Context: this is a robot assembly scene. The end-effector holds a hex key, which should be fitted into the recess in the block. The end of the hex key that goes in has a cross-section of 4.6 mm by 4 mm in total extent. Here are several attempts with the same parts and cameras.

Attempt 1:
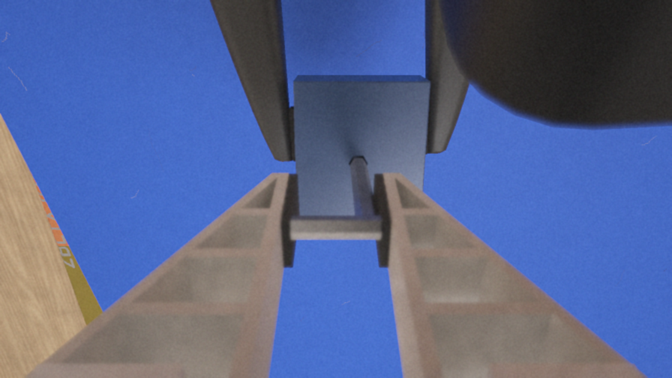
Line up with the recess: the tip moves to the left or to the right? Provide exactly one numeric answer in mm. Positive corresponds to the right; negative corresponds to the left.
0.0

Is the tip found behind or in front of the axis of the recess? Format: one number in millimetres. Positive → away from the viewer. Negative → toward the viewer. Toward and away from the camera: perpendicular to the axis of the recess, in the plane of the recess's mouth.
0.0

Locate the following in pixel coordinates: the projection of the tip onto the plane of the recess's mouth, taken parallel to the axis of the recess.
(358, 163)

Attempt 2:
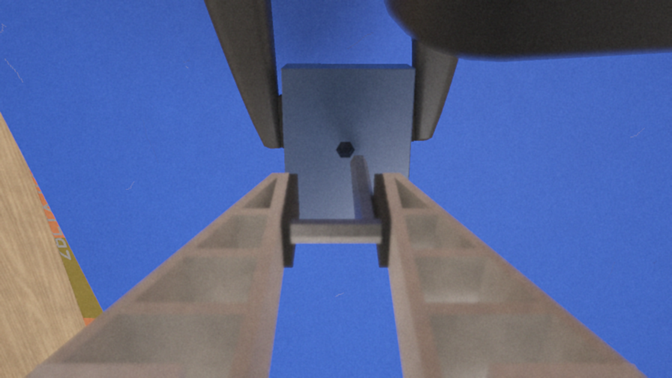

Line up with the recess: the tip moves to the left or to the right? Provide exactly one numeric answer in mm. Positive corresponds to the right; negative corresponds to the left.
-3.2

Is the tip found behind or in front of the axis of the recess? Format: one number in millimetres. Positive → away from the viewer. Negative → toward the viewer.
2.4

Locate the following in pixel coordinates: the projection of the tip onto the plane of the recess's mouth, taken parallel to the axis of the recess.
(357, 156)

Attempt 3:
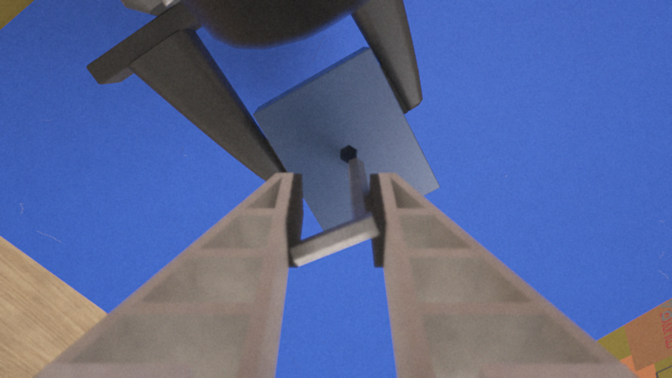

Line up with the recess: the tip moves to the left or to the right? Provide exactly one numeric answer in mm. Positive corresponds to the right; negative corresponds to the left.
-1.7

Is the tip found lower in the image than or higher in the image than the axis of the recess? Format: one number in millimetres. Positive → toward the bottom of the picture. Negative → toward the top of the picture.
2.3

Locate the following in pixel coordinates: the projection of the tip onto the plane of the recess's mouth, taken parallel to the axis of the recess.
(354, 162)

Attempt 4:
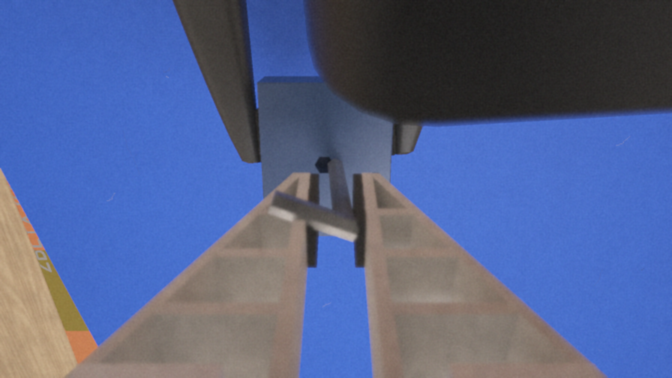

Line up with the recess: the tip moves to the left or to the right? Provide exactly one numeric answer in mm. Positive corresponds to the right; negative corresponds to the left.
-3.0

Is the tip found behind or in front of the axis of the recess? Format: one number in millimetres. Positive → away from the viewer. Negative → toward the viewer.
0.1

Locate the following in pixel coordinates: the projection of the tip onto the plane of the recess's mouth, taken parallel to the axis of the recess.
(335, 165)

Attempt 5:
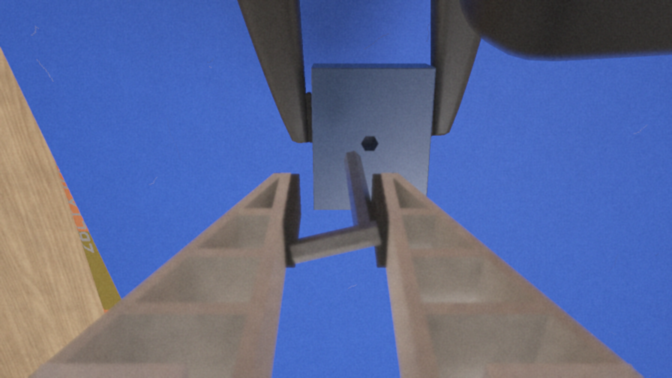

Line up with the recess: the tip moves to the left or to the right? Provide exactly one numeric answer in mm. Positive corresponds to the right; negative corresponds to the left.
5.7

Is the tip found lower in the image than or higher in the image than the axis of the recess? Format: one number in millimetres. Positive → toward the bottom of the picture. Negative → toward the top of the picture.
0.2

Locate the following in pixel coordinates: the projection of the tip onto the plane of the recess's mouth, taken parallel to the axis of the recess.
(350, 144)

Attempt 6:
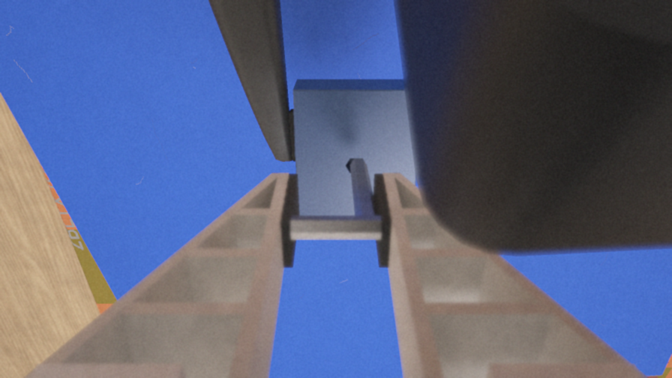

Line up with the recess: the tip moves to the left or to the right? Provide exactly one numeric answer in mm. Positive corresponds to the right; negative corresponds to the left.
-1.1

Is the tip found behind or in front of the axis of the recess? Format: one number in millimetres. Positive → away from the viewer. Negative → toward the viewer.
-3.4

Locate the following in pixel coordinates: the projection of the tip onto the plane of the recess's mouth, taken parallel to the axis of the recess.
(356, 154)

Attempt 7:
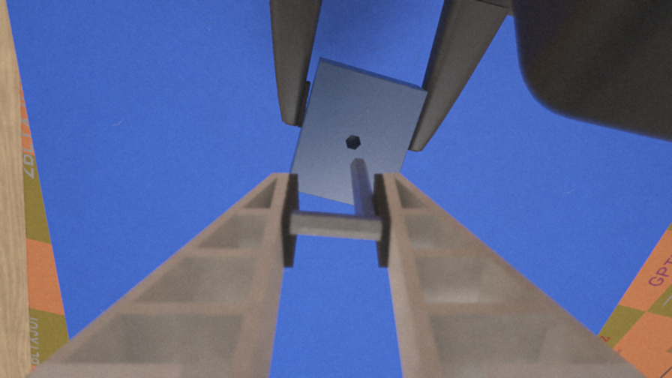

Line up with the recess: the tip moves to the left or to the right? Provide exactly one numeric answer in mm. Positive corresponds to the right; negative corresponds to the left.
0.7

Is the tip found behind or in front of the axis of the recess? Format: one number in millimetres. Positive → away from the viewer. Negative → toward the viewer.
-1.3

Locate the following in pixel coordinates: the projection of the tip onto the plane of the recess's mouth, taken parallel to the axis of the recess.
(350, 139)

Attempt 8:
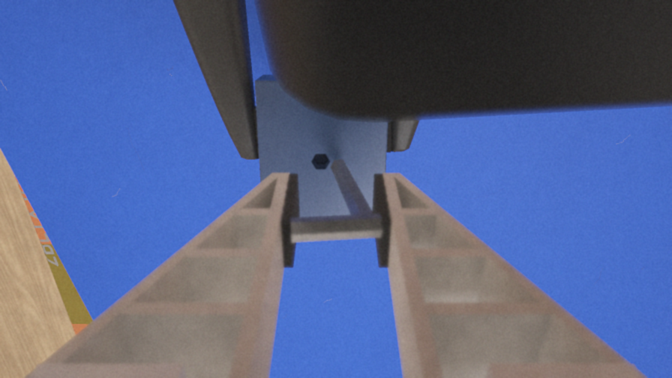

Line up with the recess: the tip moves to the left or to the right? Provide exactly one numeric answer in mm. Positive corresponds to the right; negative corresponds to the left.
-5.0

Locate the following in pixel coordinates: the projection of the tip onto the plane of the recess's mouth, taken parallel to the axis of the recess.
(338, 162)
